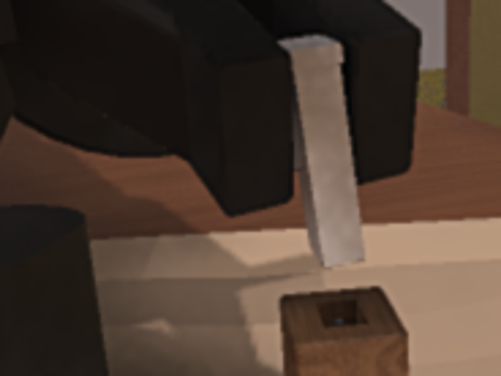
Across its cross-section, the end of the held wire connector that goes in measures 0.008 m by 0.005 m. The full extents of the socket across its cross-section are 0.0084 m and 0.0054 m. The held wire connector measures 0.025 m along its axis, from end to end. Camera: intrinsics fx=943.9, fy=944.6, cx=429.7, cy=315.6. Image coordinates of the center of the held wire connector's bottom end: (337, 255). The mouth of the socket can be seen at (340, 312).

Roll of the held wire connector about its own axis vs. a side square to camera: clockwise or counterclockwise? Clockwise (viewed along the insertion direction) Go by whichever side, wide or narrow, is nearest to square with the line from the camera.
Counterclockwise

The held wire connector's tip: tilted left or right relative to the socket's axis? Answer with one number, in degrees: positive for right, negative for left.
6

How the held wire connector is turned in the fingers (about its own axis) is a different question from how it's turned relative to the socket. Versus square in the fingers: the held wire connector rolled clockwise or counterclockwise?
Clockwise

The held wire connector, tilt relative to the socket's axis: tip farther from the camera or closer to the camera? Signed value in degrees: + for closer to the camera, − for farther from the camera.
-1

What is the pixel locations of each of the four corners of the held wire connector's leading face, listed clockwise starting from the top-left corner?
(310, 249), (349, 241), (365, 261), (324, 270)

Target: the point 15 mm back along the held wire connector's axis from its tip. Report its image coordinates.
(319, 132)

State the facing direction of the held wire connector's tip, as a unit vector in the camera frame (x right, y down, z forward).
[0.10, 0.91, 0.40]

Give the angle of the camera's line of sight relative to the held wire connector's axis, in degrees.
71

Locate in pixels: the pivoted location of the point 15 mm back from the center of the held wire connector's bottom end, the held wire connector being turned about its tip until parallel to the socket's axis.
(332, 131)

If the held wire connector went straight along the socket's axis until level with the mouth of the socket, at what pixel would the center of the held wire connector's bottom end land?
(339, 317)
